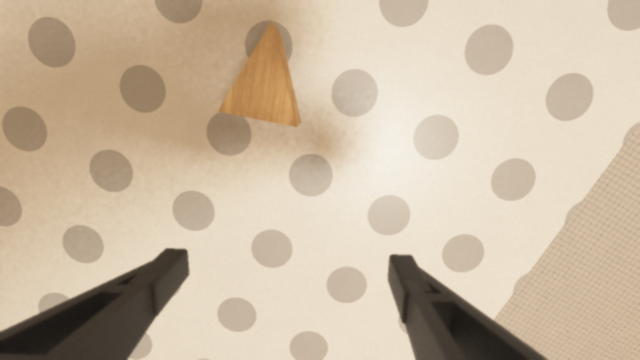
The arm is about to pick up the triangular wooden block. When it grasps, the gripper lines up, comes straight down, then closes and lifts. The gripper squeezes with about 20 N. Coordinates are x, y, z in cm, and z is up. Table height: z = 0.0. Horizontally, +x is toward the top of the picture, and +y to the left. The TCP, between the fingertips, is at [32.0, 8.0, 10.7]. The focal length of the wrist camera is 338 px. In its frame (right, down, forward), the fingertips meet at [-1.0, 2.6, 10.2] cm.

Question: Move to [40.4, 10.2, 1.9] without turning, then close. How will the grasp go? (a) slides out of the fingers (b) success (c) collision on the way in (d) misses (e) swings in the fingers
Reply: b

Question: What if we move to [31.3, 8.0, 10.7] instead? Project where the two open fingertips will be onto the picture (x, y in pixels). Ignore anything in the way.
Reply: [191, 283] and [386, 288]

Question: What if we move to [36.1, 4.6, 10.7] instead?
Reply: [297, 127] and [518, 132]
